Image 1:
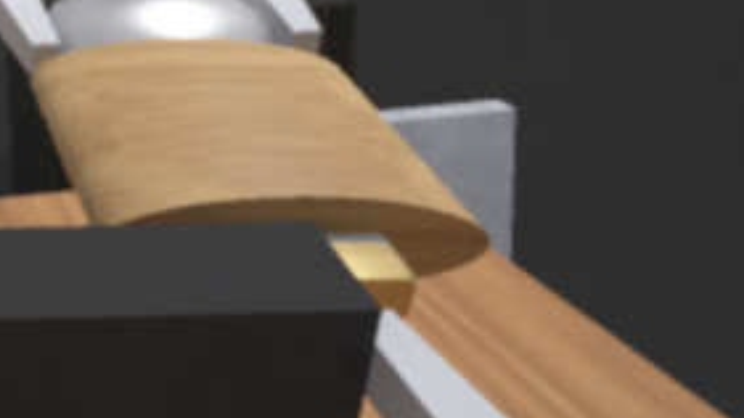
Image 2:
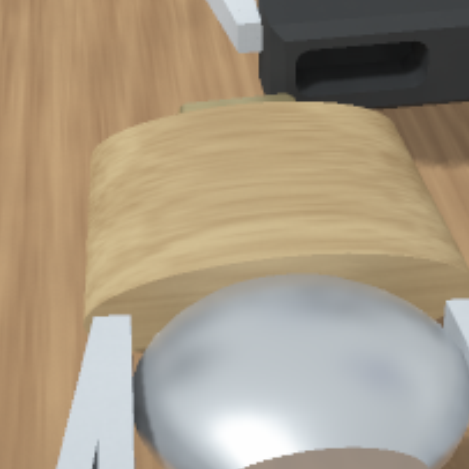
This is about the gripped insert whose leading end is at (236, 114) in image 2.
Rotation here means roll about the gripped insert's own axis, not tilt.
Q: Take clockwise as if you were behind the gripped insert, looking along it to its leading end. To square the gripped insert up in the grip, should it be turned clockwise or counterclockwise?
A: Clockwise
